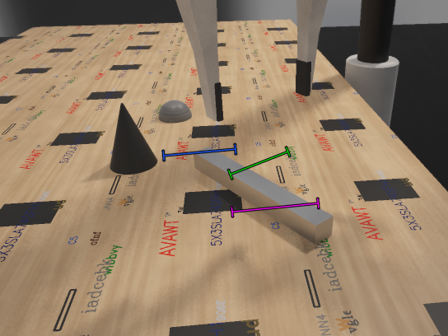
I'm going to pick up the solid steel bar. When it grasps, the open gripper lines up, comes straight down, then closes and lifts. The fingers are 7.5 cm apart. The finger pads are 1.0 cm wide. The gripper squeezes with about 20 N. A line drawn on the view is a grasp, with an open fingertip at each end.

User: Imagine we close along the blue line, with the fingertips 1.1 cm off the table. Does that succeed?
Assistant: No.
